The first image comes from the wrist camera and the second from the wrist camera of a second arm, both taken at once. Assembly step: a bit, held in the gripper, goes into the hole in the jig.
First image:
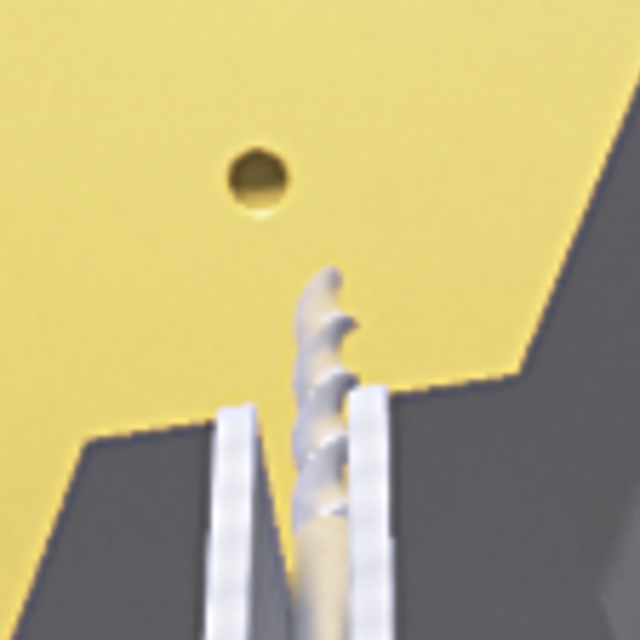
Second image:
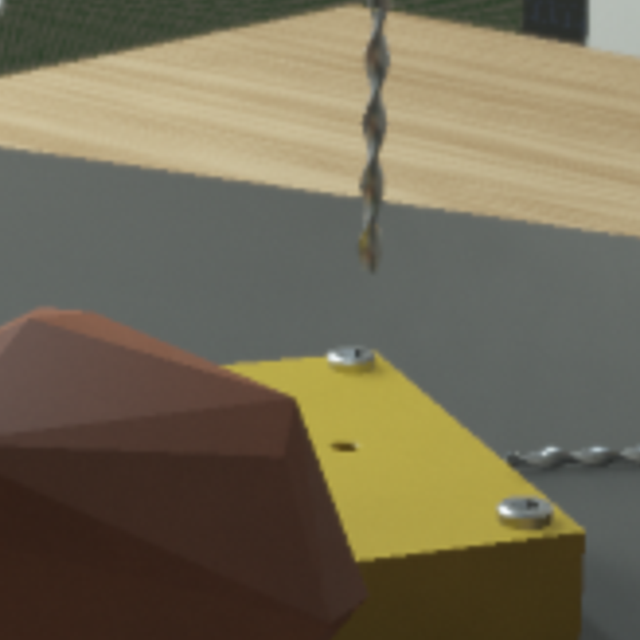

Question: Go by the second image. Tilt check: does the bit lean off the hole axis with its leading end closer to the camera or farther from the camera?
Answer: Closer
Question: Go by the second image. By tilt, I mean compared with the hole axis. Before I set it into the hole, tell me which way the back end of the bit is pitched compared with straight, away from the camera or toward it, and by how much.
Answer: Away from the camera by 2.0°
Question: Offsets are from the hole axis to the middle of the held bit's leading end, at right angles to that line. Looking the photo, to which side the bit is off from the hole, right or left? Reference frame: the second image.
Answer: Right
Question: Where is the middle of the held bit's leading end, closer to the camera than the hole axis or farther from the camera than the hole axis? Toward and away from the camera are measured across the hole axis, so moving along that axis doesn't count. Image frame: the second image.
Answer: Farther
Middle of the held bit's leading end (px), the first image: (325, 295)
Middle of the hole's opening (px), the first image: (258, 182)
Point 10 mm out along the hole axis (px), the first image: (247, 237)
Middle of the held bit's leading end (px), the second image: (369, 270)
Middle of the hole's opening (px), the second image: (345, 446)
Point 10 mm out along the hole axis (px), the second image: (346, 371)
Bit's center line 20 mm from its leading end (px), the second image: (375, 111)
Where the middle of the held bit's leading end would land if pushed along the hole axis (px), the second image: (367, 436)
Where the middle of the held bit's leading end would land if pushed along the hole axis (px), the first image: (340, 166)
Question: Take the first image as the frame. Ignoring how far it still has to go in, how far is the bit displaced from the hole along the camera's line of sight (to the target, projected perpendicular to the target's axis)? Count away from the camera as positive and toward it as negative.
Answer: -1.6 mm
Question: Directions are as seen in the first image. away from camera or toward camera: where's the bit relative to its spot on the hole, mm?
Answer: toward camera, 1.6 mm
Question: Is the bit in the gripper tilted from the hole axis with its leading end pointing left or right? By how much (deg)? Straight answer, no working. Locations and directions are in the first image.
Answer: 2.4 degrees left
